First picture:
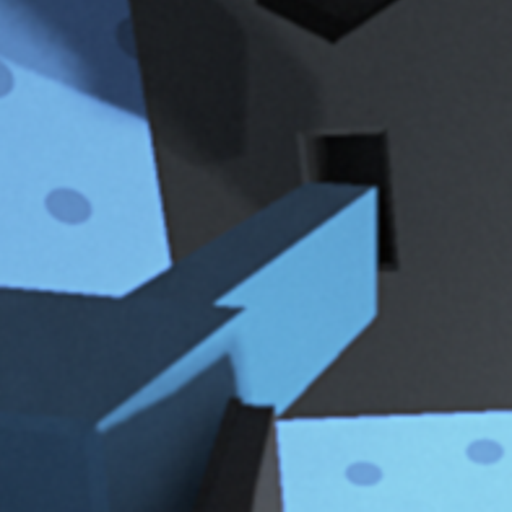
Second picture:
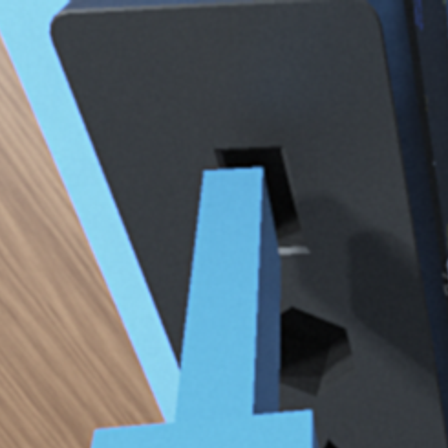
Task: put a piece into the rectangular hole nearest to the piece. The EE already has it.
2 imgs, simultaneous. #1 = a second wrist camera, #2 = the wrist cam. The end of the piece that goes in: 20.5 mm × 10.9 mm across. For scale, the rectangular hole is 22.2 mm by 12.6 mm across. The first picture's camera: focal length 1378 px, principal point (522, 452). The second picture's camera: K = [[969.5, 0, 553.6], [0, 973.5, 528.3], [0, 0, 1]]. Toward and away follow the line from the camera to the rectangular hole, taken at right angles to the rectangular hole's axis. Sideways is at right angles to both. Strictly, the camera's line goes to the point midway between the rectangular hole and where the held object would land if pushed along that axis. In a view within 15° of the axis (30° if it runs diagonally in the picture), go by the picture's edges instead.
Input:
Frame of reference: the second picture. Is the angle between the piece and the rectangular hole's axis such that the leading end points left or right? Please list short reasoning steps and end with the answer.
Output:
Leading end at (244, 215)
50 mm back along its center line: (234, 371)
If it were straight, that would be at (176, 362)
The difference has a component of 56.5 px right
At about 6.46 px/mm, that's 56.5 / 6.46 = 8.7 mm
Its back end leans asin(8.7 / 50) = 10° that way, so its leading end points left
Answer: Left
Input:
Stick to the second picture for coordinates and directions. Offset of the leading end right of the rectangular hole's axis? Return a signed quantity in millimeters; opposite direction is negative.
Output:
-2.5
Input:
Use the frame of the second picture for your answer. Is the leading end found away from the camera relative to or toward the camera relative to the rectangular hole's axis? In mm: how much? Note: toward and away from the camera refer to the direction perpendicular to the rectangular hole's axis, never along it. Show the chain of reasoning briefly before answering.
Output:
The second picture: leading end at (244, 215), rectangular hole at (263, 203)
The first picture: leading end at (343, 248), rectangular hole at (349, 202)
Let g be the gap along the axis, d the offset away from the second picture's camera, and s the offset to the right in the second picture
s ≈ -2.5 mm
In the second picture it looks 3.9 mm out along the axis: 0.51 g + 0.86 d + 0.01 s = 3.9
In the first picture it looks 6.8 mm out along the axis: 0.28 g - 0.95 d - 0.12 s = 6.8
Solving: g = 12.8 mm, d = -3.1 mm
Answer: Toward, 3.1 mm
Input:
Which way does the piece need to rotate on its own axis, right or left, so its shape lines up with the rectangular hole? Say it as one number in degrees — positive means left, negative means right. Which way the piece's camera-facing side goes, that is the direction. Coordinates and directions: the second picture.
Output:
4
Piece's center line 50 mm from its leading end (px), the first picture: (225, 344)
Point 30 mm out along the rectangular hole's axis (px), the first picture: (325, 256)
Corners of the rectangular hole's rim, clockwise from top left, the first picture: (303, 137), (381, 133), (392, 265), (318, 268)
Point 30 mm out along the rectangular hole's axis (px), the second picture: (231, 278)
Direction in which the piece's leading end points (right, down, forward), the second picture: [-0.18, -0.73, 0.66]
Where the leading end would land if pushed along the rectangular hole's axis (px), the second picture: (257, 185)
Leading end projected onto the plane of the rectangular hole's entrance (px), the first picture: (352, 225)
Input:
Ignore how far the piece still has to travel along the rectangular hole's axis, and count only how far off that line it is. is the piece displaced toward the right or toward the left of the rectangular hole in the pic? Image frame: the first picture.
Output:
toward the right
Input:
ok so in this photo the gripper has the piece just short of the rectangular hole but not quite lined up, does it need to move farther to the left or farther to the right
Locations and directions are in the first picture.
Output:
farther to the left
